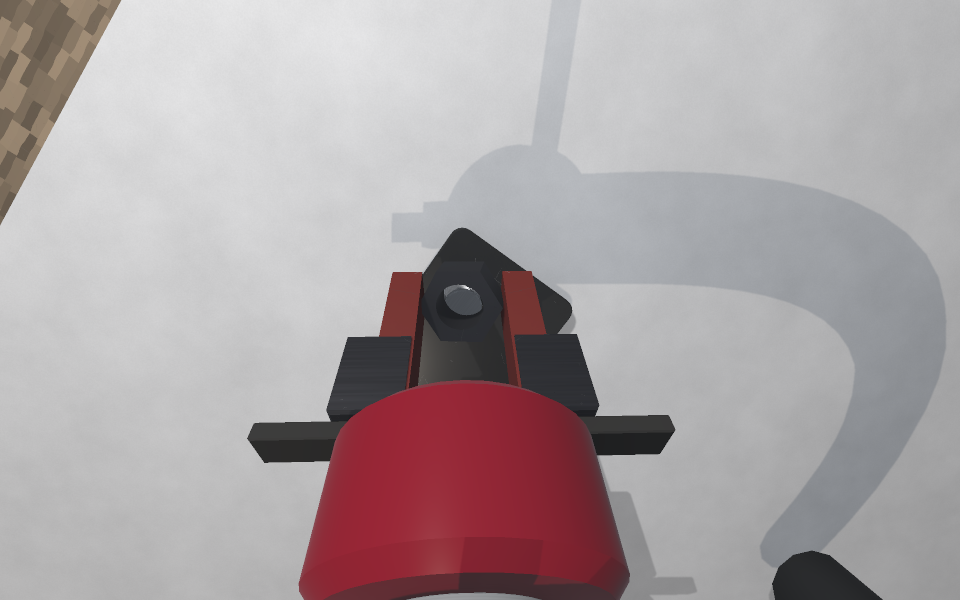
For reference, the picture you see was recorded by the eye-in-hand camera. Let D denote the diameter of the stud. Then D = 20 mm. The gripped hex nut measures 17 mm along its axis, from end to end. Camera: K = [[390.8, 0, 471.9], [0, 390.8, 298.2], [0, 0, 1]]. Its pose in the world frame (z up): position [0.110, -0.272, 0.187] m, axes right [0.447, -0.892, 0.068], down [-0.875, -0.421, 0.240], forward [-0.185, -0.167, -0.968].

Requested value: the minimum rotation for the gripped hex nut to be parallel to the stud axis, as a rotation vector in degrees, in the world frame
[8, 10, 0]

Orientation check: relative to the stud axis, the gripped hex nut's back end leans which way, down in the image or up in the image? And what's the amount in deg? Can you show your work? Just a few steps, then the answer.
Leading end at (465, 294)
10 mm back along its center line: (462, 302)
If it were straight, that would be at (466, 299)
The difference has a component of 2.2 px down in the image
At about 2.18 px/mm, that's 2.2 / 2.18 = 1.0 mm
Its back end leans asin(1.0 / 10) = 6° that way, so its leading end points up in the image
Answer: down, 6°

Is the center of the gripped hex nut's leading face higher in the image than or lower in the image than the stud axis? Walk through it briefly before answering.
Leading end at (465, 294), stud at (462, 309)
Gap along the axis ≈ 4.7 mm
Pushed straight on, it lands at (464, 292)
Its miss has a component of 16.8 px up in the image
Scale that way ≈ 2.01 px/mm
Offset = 16.8 / 2.01 = 8.4 mm
Answer: higher

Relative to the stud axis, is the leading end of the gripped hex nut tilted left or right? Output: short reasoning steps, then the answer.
Leading end at (465, 294)
10 mm back along its center line: (462, 302)
If it were straight, that would be at (466, 299)
The difference has a component of 4.4 px left
At about 2.25 px/mm, that's 4.4 / 2.25 = 2.0 mm
Its back end leans asin(2.0 / 10) = 12° that way, so its leading end points right
Answer: right

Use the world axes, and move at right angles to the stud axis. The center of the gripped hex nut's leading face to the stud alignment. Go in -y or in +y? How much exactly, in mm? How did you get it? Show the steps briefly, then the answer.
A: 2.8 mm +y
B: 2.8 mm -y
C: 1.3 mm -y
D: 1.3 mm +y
Move right ≈ -1.1 mm, along [0.45, -0.89, 0.00]
Move down in the image ≈ 8.4 mm, along [-0.89, -0.45, 0.00]
y: -1.1 × -0.89 + 8.4 × -0.45 = -2.8 mm
Answer: B

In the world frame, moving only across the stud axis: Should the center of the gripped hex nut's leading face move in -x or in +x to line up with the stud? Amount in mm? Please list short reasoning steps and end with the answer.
Move right ≈ -1.1 mm, along [0.45, -0.89, 0.00]
Move down in the image ≈ 8.4 mm, along [-0.89, -0.45, 0.00]
x: -1.1 × 0.45 + 8.4 × -0.89 = -8.0 mm
Answer: -x, 8.0 mm

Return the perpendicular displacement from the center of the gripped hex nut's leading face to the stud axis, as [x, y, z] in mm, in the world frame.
[-8.0, -2.7, 0.0]
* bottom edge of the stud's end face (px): (462, 327)
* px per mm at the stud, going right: 2.1
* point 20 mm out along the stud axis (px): (464, 321)
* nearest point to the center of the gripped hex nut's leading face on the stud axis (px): (463, 312)
